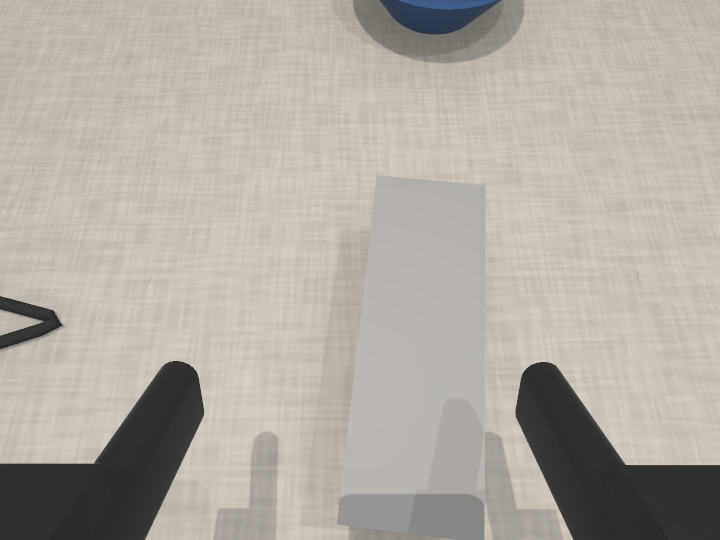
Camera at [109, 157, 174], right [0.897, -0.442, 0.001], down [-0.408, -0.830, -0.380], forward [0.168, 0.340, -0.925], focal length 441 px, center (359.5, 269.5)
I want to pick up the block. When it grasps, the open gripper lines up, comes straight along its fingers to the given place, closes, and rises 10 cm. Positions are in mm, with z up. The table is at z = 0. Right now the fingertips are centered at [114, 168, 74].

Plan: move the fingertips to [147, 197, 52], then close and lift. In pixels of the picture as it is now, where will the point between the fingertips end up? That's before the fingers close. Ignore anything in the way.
[413, 261]

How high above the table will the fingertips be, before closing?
52 mm

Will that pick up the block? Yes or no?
No

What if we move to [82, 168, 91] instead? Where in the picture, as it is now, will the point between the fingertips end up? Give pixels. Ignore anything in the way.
[193, 461]

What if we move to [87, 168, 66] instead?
[252, 448]
